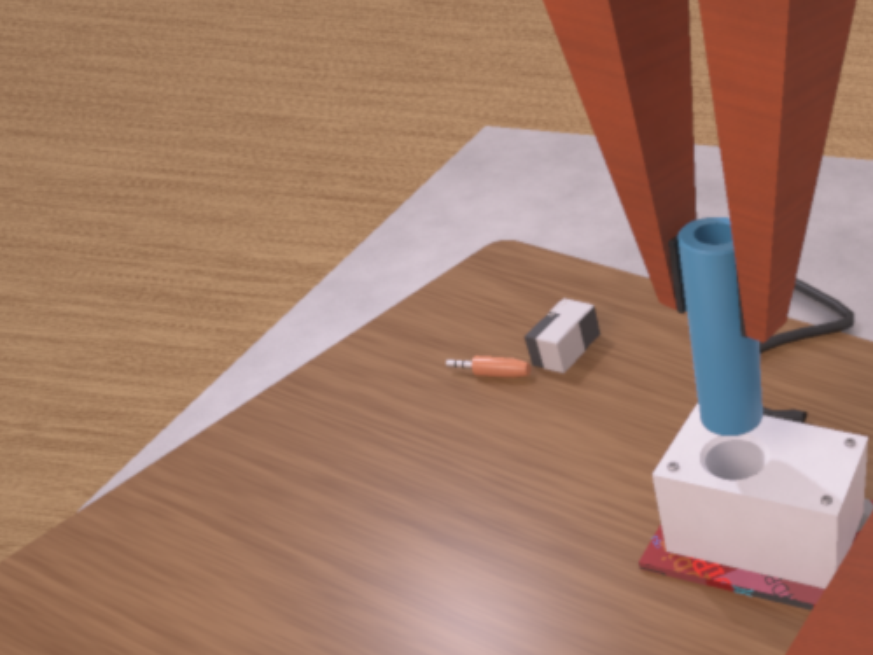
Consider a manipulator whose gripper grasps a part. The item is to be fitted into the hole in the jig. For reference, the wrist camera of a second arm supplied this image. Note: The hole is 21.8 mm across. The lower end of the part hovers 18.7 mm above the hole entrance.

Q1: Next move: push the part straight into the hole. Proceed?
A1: Yes. It's lined up and straight, so guide it straight in.
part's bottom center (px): [731, 415]
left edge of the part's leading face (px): [700, 418]
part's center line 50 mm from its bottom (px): [720, 288]
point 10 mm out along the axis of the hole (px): [733, 434]
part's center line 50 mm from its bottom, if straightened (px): [720, 288]
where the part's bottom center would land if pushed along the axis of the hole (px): [735, 455]
